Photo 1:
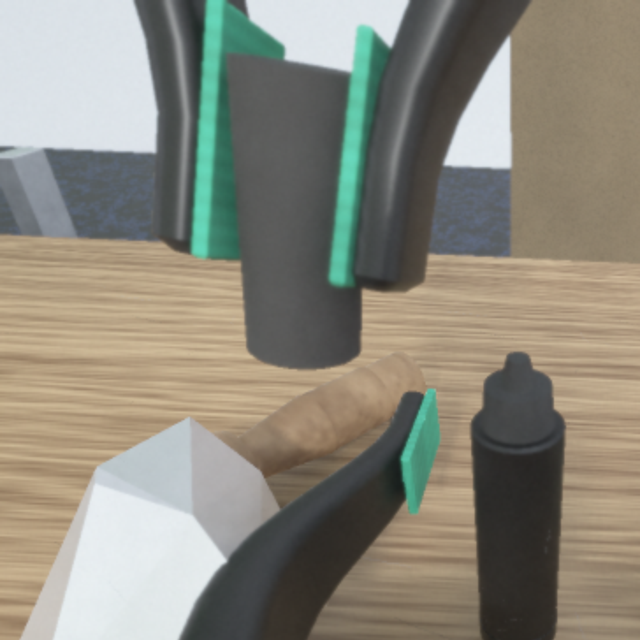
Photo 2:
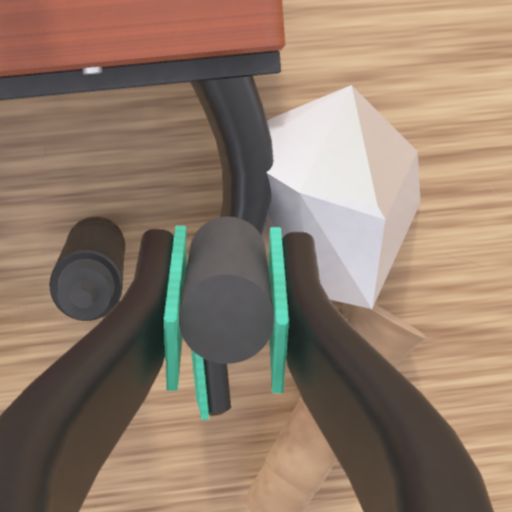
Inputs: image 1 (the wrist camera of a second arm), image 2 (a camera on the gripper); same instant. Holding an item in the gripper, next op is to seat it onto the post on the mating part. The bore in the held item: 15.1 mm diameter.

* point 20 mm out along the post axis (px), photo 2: (77, 321)
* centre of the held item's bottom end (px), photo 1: (305, 347)
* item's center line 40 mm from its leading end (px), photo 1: (299, 75)
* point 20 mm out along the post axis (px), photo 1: (518, 247)

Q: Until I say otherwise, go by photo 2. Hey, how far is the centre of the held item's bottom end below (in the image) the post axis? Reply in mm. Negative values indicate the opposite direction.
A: -11.1

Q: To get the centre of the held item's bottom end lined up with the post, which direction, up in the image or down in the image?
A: down
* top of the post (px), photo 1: (518, 357)
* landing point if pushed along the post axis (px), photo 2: (225, 249)
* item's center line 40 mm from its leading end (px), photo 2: (226, 317)

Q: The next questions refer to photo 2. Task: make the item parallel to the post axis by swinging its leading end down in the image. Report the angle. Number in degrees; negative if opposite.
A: 7

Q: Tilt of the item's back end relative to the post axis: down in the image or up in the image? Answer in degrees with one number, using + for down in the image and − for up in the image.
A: 7
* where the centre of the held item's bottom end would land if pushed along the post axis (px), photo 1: (310, 371)
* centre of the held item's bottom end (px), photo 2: (227, 253)
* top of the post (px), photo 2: (82, 299)
